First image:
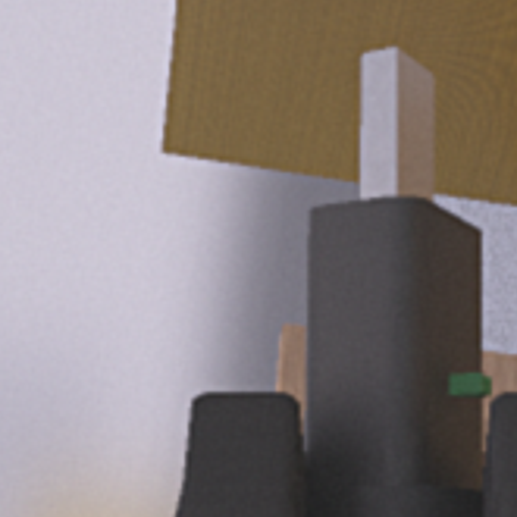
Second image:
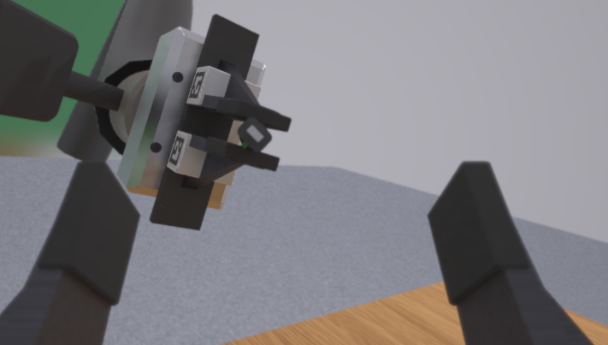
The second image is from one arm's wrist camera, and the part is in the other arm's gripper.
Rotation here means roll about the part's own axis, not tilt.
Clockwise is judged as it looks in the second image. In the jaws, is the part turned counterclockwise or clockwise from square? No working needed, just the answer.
clockwise
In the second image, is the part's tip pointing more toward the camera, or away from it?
toward
